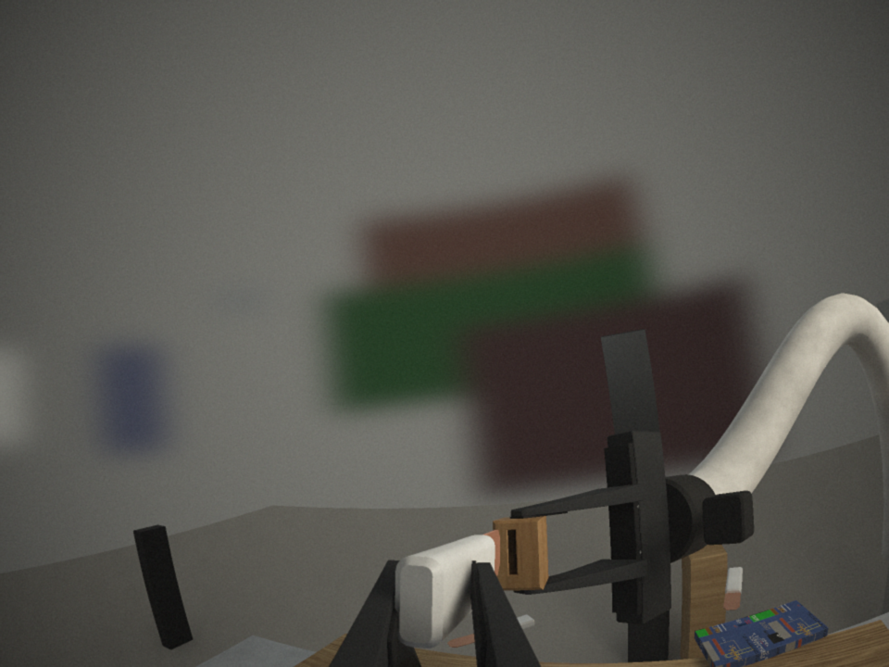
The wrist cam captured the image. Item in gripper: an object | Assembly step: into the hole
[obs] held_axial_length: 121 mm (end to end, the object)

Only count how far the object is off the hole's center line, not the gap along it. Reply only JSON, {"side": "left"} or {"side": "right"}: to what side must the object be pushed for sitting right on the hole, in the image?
{"side": "right"}
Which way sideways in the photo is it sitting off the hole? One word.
left
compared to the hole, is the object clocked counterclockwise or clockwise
clockwise
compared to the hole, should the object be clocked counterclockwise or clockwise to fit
counterclockwise
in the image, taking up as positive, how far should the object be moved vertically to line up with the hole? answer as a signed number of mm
-4 mm
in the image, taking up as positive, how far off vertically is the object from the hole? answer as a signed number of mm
+4 mm
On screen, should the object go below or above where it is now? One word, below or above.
below
